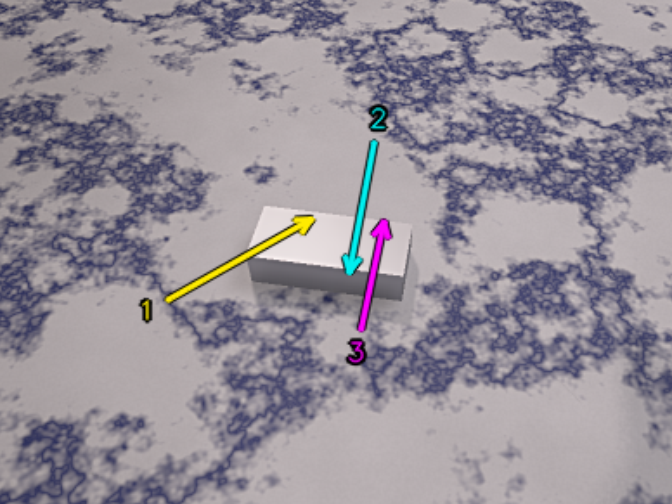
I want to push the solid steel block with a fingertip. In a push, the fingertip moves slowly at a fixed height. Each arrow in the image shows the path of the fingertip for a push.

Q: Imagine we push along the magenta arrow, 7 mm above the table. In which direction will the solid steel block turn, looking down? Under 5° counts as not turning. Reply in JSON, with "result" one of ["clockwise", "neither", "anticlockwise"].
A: {"result": "anticlockwise"}
